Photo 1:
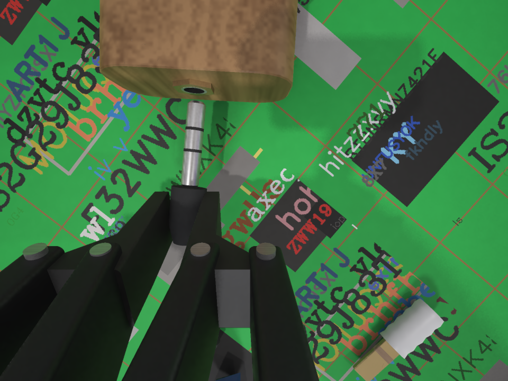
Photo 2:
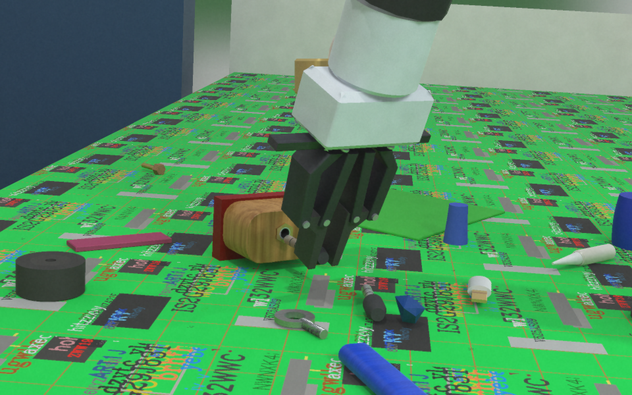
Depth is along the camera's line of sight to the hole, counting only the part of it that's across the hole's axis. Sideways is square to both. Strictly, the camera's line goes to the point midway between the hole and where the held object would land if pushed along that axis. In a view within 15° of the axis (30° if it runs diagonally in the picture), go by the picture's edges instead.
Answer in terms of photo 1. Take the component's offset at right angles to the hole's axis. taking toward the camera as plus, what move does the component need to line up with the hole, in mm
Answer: +3.3 mm
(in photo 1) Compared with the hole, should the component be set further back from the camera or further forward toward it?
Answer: Further forward
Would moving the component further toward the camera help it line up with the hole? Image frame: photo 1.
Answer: Yes
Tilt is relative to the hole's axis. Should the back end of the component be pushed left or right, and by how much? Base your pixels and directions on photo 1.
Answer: Right, 3°
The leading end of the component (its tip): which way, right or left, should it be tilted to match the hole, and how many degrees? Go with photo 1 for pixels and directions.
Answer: Left, 3°
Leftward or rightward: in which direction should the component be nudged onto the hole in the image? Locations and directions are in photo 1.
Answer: Leftward
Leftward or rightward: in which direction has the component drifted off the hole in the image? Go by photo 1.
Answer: Rightward
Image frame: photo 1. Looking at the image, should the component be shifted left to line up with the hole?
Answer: Yes
